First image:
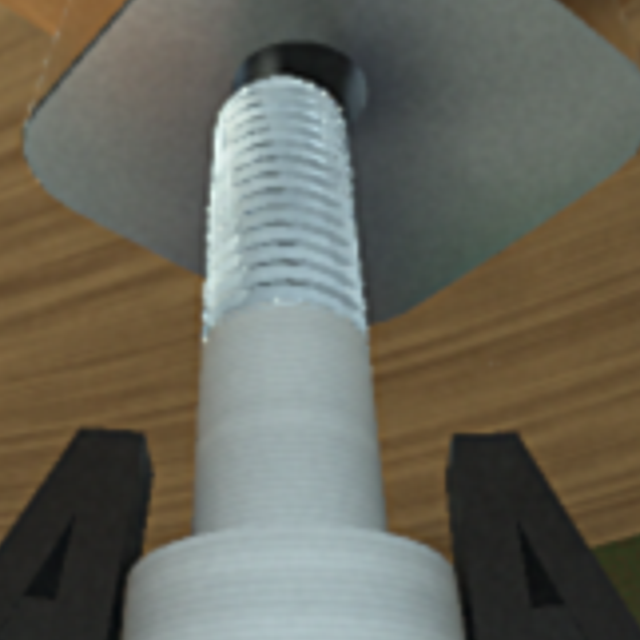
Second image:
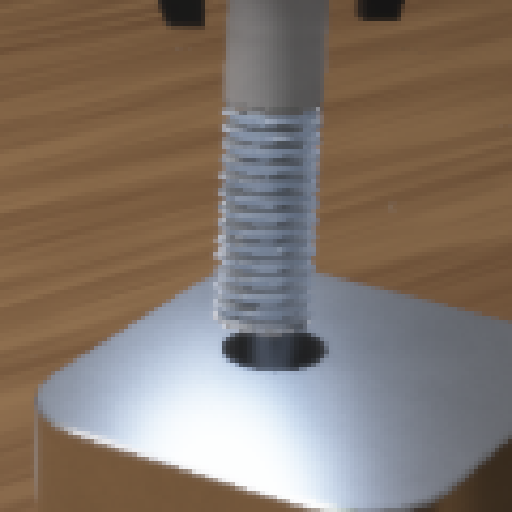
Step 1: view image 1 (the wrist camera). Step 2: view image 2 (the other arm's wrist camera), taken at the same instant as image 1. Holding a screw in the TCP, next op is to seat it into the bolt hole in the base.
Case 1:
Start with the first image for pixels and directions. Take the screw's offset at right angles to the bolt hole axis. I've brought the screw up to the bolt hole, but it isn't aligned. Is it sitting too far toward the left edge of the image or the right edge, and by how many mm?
The left edge, 2 mm
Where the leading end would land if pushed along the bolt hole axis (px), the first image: x=282, y=97

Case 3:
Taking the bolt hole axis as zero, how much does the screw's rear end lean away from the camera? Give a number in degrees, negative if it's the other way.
-7.1

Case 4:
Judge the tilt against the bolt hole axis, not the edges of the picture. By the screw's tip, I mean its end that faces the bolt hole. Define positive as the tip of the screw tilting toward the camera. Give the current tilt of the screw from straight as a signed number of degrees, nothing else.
-7.1
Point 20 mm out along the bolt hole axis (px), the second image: x=277, y=192

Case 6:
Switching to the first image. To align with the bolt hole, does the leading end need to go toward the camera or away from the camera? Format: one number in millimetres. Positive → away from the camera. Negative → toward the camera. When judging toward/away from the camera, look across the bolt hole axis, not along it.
-1
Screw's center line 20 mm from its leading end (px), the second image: x=270, y=155
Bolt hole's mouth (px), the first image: x=299, y=93

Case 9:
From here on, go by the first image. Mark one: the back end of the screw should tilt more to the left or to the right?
left

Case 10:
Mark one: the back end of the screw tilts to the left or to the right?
right
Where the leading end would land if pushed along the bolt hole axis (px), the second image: x=262, y=351
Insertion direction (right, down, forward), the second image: [-0.02, 0.95, 0.33]
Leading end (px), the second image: x=262, y=320
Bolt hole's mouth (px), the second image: x=274, y=348
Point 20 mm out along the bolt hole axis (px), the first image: x=293, y=263
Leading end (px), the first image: x=281, y=127
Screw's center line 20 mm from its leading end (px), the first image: x=283, y=289
